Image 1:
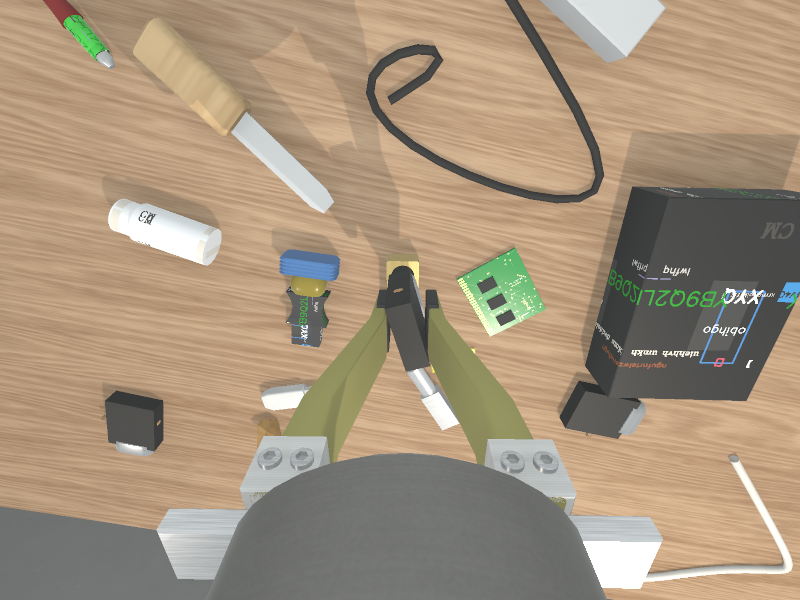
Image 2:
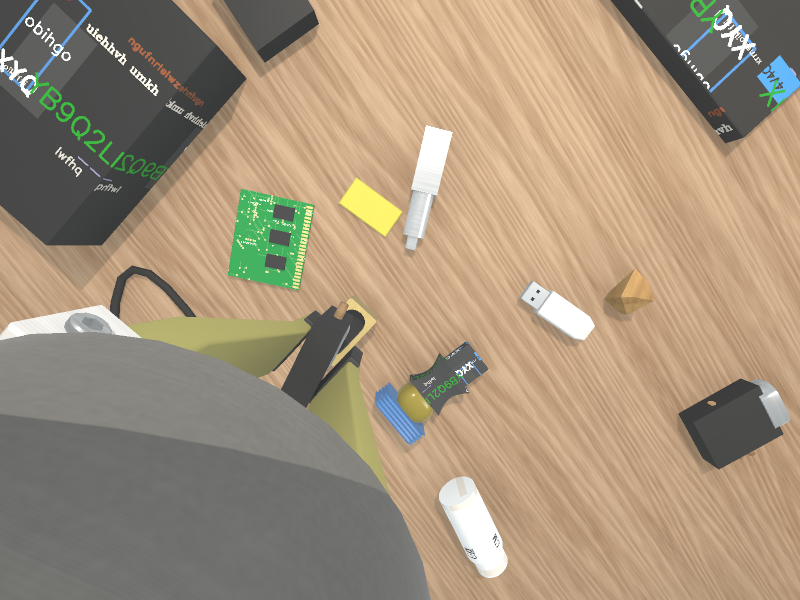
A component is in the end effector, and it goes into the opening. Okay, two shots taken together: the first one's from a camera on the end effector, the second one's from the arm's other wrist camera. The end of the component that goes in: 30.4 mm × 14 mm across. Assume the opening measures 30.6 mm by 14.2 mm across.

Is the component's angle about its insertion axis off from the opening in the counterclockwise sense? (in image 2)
Yes.
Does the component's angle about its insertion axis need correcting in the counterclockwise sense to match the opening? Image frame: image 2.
No.
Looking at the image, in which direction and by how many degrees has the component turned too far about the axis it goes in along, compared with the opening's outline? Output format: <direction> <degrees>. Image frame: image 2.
counterclockwise 16
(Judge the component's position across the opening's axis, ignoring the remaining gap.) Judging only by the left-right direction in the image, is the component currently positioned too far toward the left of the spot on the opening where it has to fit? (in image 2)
Yes
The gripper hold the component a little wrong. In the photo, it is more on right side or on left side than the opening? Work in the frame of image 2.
Left side
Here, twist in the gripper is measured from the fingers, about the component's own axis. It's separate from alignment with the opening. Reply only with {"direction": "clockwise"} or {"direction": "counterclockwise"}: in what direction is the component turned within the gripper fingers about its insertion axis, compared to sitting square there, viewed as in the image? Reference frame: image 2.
{"direction": "counterclockwise"}
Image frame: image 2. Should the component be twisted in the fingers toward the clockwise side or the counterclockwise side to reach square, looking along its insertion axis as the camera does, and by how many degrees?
the clockwise side, 16 degrees
